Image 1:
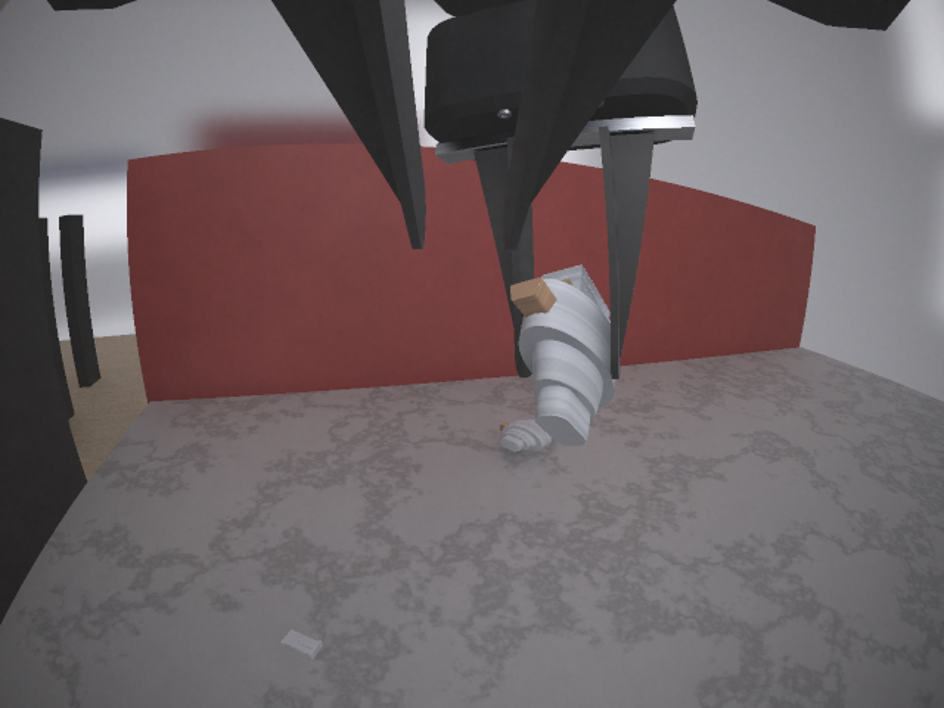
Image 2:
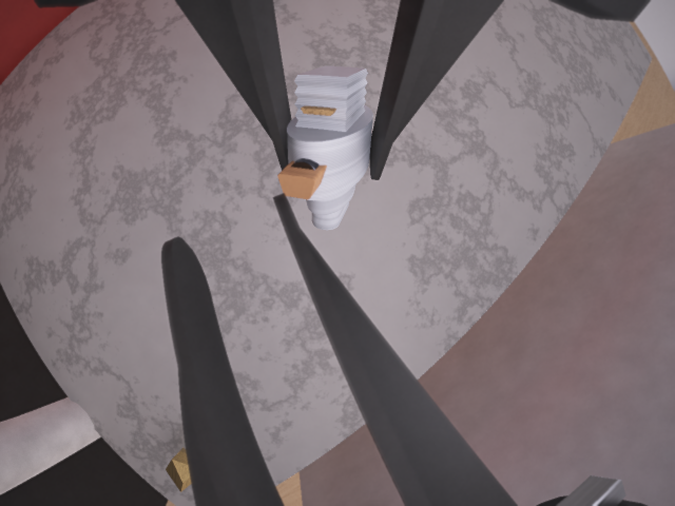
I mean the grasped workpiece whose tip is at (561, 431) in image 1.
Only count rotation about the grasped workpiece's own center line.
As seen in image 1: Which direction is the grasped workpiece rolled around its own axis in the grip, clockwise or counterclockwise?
Counterclockwise
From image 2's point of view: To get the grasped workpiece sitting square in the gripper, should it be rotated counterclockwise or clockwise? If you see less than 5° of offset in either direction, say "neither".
Counterclockwise
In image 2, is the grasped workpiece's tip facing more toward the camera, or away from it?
Away
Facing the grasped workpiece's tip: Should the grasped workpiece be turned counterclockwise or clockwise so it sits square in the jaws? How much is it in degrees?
Clockwise, 17°
